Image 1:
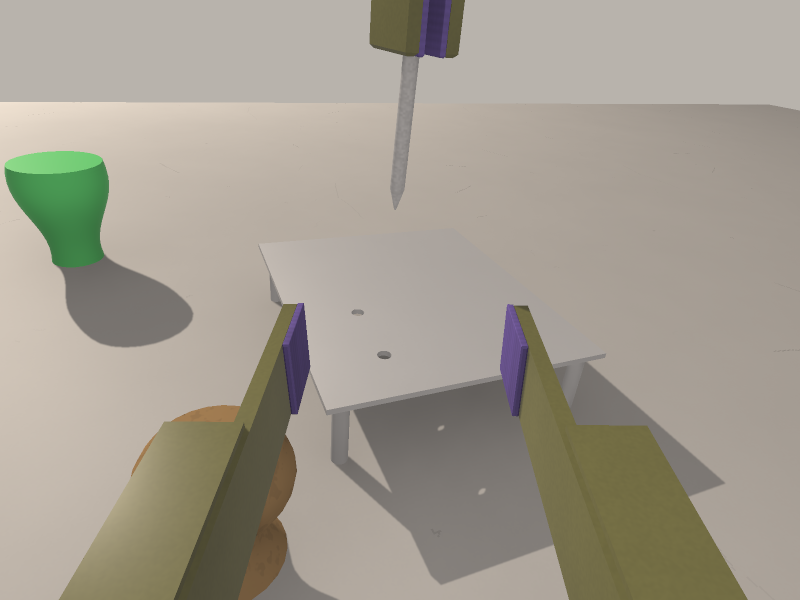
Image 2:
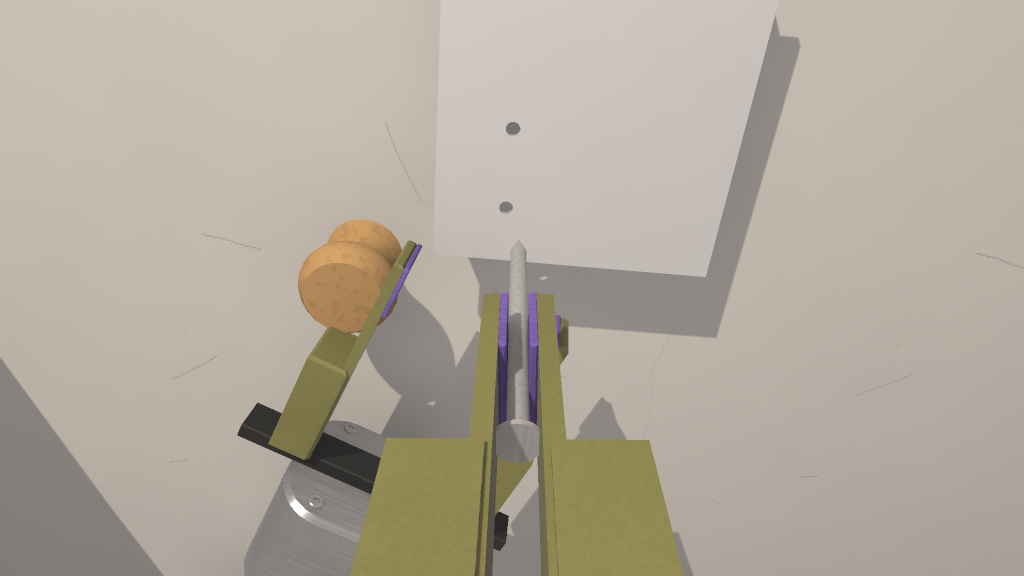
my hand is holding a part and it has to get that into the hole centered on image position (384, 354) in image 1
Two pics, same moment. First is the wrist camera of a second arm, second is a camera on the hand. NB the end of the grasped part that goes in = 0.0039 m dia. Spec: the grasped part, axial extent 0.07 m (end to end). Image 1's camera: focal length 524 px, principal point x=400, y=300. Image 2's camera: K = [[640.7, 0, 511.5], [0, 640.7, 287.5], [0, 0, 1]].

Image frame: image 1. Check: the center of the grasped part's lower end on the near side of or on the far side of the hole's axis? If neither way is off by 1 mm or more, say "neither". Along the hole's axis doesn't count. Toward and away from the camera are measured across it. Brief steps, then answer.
Image 1: tip at x=395, y=209, hole at x=384, y=354
Image 2: tip at x=518, y=241, hole at x=506, y=207
Let g be the gap along the axis, d the offset away from image 1's camera, and s the offset to the right in image 1
s ≈ -0.2 mm
In image 1 it looks 39.6 mm out along the axis: 0.81 g + 0.58 d = 39.6
In image 2 it looks 8.2 mm out along the axis: 0.37 g - 0.84 d + 0.39 s = 8.2
Solving: g = 42.5 mm, d = 8.9 mm
So: far side
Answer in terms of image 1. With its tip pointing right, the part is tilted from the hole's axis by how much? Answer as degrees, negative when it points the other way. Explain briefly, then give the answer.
Tip at x=395, y=209
30 mm back along its center line: x=407, y=93
If it were straight, that would be at x=404, y=92
The difference has a component of 3.1 px right
At about 4.11 px/mm, that's 3.1 / 4.11 = 0.8 mm
Its rear end leans asin(0.8 / 30) = 2° that way, so its tip points left
So: -2
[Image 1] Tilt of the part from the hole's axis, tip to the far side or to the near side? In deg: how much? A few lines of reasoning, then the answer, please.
Tip at x=395, y=209
30 mm back along its center line: x=407, y=93
If it were straight, that would be at x=404, y=92
The difference has a component of 0.8 px to the near side
At about 0.61 px/mm, that's 0.8 / 0.61 = 1.3 mm
Its rear end leans asin(1.3 / 30) = 2° that way, so its tip points to the far side
So: 2° to the far side
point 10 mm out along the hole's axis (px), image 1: x=386, y=326
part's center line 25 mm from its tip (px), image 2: x=518, y=294
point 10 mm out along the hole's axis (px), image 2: x=505, y=220
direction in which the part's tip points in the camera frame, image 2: [0.01, -0.53, 0.85]
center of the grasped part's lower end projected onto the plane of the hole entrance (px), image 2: x=518, y=184
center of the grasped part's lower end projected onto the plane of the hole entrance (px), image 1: x=384, y=338
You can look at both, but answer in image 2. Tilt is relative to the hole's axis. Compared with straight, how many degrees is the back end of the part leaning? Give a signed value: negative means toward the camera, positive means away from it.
+3°
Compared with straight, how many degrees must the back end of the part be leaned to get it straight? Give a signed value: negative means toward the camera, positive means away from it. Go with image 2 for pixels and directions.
-3°
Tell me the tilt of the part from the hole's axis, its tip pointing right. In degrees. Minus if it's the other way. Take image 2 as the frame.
0
